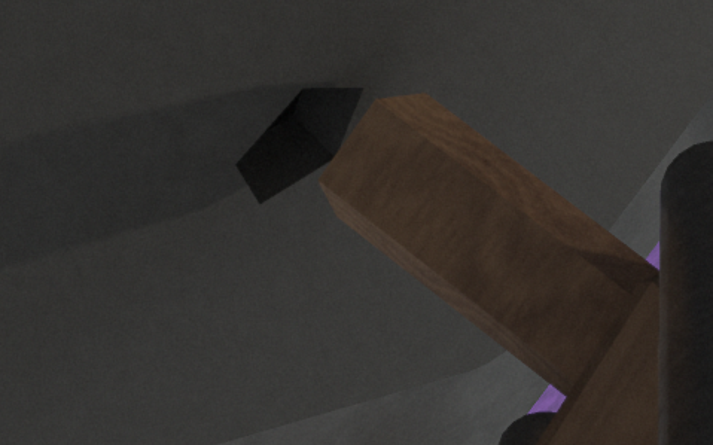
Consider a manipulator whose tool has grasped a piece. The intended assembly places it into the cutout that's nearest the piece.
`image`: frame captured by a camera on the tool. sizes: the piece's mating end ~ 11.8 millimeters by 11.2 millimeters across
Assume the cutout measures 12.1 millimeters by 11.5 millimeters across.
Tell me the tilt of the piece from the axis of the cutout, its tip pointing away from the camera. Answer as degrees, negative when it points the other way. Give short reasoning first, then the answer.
If it were straight, the piece would be seen about 65° from end-on
It's seen about 67° from end-on
Its rear end leans 67 - 65 = 2° further from the camera, so its tip points nearer to the camera
Final answer: -2

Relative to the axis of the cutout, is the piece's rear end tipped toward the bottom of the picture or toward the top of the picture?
up

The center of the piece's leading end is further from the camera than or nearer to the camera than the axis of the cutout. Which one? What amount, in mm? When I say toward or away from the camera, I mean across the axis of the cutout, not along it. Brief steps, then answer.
Tip at [371, 150], cutout at [300, 141]
Gap along the axis ≈ 4.0 mm
Pushed straight in, it lands at [337, 116]
Its miss has a component of 8.3 px further from the camera
Scale that way ≈ 6.04 px/mm
Offset = 8.3 / 6.04 = 1.4 mm
Final answer: 1.4 mm further

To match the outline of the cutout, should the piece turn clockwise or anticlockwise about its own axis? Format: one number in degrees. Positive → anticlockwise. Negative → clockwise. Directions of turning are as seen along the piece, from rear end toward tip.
-1
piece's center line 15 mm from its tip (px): [522, 267]
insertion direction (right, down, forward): [-0.70, -0.68, 0.22]
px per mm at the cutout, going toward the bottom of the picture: 13.3
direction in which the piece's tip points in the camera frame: [-0.78, -0.60, 0.18]
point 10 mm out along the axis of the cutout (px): [387, 229]
